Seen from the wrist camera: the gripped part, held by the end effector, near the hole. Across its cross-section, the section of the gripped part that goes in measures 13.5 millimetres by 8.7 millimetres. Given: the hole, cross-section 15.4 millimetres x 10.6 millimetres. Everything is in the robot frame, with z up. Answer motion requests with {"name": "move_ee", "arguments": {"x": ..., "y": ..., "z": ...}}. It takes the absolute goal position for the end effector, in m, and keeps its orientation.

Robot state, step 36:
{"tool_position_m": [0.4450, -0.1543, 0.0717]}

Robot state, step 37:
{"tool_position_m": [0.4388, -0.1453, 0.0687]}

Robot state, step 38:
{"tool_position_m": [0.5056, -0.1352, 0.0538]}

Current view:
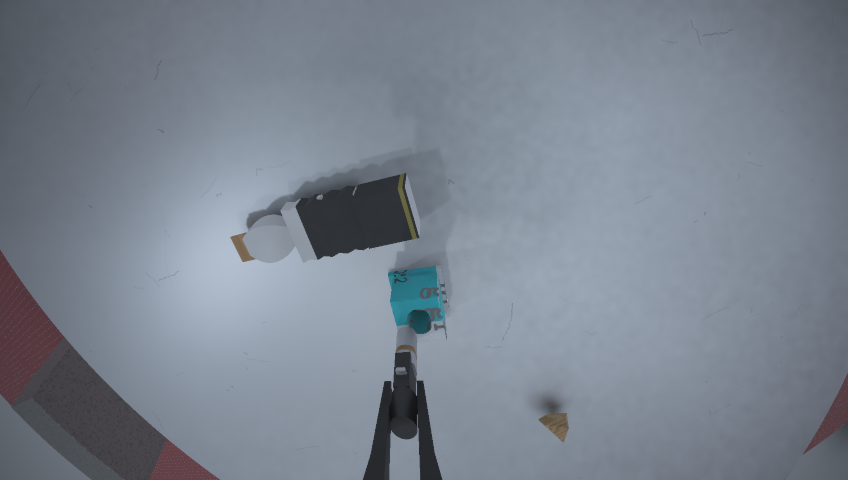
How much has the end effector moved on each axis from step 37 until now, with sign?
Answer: [0.0668, 0.0101, -0.0149]

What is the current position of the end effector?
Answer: [0.5056, -0.1352, 0.0538]

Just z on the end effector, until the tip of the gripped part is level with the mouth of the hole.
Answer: {"name": "move_ee", "arguments": {"x": 0.5056, "y": -0.1352, "z": 0.0501}}
